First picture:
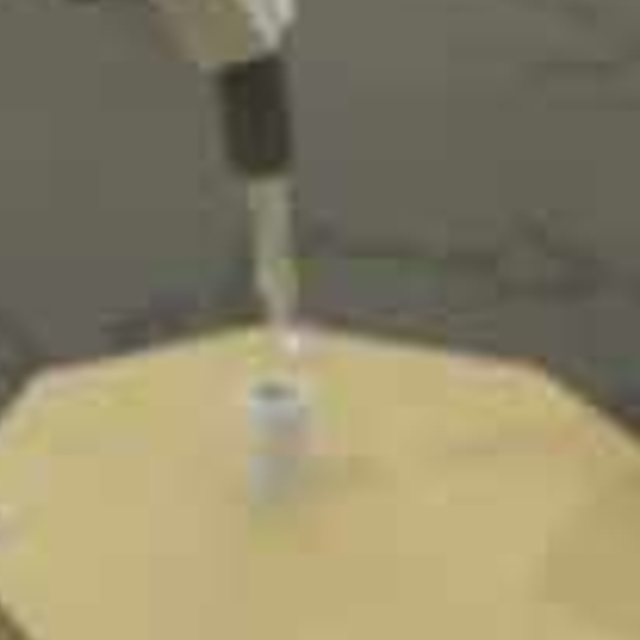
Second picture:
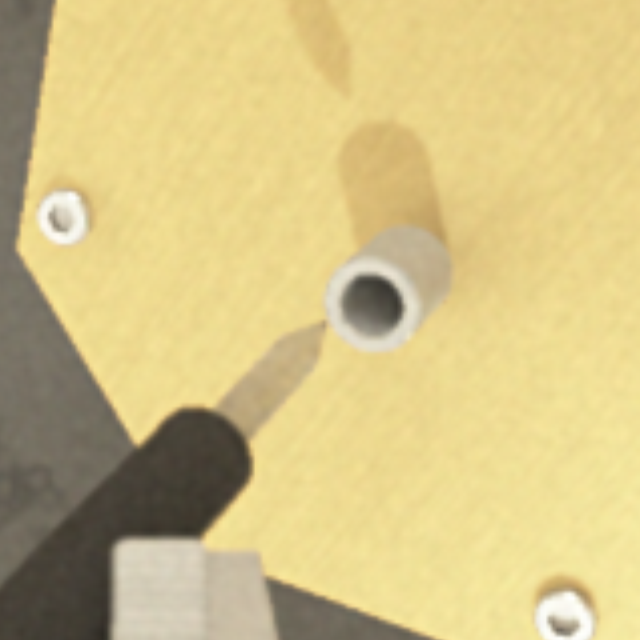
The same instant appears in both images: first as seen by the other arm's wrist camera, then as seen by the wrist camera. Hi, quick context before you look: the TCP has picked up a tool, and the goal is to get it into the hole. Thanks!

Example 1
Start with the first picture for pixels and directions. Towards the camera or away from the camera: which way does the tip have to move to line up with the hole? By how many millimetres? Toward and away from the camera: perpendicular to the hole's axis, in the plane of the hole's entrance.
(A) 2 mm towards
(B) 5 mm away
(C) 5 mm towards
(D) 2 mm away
A
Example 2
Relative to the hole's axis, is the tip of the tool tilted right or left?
Right
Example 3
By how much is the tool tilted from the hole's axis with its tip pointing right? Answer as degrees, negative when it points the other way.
10.1
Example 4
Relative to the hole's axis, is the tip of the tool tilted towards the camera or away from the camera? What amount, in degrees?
Towards, 6.0°
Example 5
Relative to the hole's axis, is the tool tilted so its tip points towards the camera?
Yes
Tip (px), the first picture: (283, 333)
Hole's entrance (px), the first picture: (276, 391)
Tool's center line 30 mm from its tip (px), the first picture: (257, 125)
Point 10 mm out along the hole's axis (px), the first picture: (281, 328)
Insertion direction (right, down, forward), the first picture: [-0.05, 0.86, 0.51]
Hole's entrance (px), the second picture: (370, 305)
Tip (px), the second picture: (324, 323)
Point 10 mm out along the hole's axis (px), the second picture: (341, 334)
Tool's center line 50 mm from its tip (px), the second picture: (53, 617)
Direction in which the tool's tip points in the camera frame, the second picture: [0.48, -0.38, 0.80]
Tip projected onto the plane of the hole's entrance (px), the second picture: (349, 300)
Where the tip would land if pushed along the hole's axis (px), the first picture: (279, 384)
